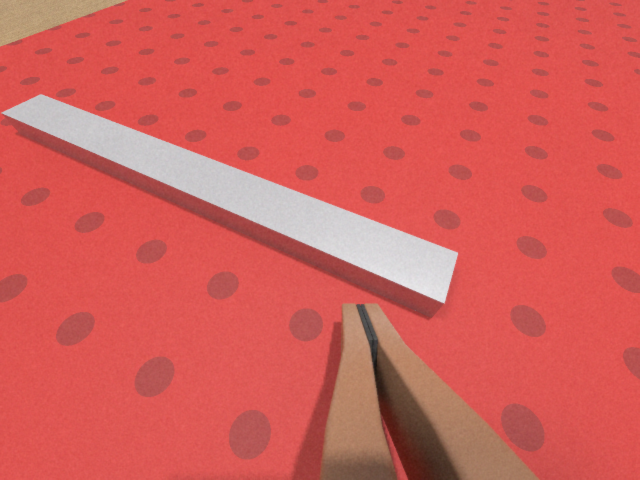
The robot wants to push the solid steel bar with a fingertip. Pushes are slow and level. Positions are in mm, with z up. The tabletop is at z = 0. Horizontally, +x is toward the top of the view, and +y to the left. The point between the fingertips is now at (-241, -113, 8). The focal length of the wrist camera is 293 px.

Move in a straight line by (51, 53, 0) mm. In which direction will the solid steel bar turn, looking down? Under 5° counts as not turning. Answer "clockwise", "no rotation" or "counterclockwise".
no rotation
